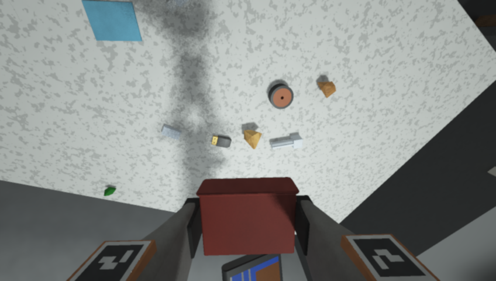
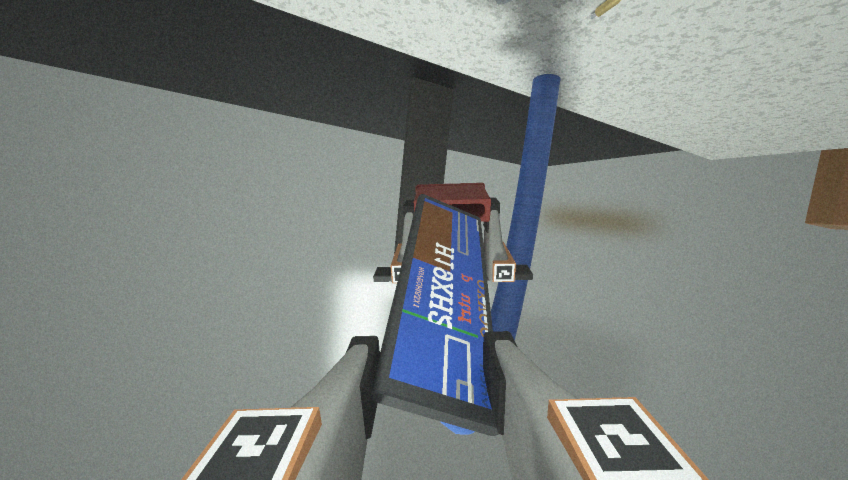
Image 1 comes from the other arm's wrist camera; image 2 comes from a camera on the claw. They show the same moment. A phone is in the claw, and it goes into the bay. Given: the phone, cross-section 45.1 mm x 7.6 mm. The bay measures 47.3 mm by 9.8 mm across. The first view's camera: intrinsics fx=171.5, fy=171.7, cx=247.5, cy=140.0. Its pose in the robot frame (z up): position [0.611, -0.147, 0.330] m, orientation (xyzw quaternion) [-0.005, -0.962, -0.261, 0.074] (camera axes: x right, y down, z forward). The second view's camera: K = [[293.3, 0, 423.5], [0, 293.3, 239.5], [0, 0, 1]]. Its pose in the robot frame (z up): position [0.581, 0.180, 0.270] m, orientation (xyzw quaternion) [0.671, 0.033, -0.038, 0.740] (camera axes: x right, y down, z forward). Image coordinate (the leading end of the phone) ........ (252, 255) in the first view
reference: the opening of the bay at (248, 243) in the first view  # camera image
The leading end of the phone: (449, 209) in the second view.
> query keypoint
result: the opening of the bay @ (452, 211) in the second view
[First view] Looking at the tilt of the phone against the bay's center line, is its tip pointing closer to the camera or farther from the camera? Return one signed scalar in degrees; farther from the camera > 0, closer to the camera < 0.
11.5
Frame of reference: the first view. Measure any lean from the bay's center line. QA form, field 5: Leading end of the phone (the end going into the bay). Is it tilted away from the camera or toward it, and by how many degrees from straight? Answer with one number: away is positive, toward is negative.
11.5°
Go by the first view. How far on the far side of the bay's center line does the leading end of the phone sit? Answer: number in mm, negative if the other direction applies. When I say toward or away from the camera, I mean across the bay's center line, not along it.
6.3
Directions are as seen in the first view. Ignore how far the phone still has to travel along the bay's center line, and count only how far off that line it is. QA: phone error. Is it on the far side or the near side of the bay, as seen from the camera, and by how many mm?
Far side, 6.3 mm
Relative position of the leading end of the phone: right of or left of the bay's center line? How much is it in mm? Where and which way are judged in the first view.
2.3 mm right
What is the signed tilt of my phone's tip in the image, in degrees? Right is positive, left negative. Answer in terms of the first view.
-3.8°
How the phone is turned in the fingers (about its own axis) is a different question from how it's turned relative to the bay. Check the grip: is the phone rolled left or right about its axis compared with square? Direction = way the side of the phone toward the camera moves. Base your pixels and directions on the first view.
Right
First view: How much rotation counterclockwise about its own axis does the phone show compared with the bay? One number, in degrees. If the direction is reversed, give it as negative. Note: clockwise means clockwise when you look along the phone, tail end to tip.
-25.8
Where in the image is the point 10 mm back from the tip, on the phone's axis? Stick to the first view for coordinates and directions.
(253, 269)
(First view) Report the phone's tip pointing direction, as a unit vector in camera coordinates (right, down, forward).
[-0.08, -1.00, 0.00]
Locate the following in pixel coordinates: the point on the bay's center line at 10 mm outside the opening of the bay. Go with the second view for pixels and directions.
(452, 215)
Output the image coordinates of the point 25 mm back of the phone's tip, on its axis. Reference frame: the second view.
(448, 231)
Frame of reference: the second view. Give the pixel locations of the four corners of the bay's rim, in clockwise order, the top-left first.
(419, 205), (485, 203), (484, 216), (419, 218)
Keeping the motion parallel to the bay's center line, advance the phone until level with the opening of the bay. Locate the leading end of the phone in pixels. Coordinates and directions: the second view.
(448, 202)
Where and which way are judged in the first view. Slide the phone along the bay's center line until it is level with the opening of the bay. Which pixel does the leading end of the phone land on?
(252, 236)
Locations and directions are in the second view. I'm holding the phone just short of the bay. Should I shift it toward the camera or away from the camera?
I should shift it away from the camera.
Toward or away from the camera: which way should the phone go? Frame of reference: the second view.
Away from the camera
